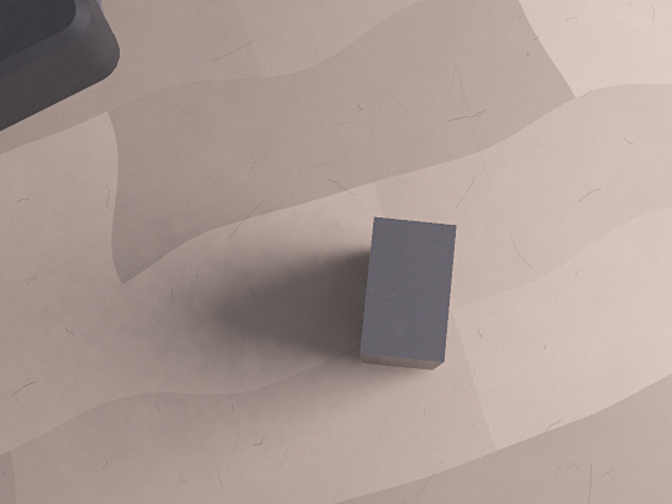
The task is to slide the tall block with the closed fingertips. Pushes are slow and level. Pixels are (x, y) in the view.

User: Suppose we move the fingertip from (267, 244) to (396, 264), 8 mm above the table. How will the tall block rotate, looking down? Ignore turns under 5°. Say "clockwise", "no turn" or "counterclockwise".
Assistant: clockwise
